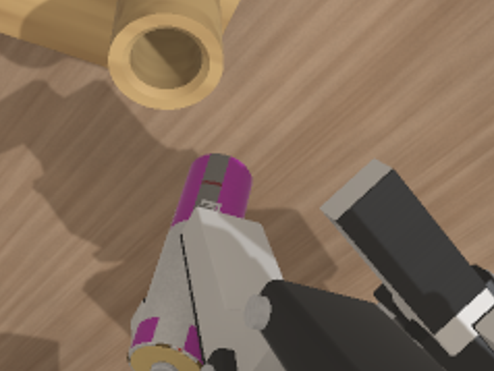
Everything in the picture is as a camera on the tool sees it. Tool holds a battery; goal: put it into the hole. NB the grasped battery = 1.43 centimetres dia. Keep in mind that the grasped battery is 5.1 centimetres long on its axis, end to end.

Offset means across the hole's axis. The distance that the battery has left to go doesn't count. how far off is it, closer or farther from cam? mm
farther, 22.4 mm
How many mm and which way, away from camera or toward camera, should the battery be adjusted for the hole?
22.4 mm toward the camera.
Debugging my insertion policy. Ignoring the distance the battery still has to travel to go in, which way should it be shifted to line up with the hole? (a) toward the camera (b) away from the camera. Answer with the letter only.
a
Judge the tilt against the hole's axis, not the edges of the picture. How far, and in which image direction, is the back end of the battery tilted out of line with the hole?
13° to the left
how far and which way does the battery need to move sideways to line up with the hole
12.1 mm left
